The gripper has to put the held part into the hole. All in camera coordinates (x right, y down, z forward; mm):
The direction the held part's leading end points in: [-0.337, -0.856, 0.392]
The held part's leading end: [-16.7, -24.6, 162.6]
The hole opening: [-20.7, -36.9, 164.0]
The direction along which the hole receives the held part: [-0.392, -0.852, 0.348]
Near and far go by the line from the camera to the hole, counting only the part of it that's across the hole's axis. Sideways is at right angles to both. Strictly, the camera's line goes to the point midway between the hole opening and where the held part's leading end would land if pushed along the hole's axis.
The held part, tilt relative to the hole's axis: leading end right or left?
Right
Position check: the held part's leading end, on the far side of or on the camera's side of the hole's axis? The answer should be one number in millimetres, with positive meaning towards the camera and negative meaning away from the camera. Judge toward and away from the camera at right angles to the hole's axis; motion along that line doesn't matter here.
-3.2
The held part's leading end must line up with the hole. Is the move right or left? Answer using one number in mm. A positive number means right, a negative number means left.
1.4
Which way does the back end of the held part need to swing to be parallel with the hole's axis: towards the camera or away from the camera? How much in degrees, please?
3 degrees away
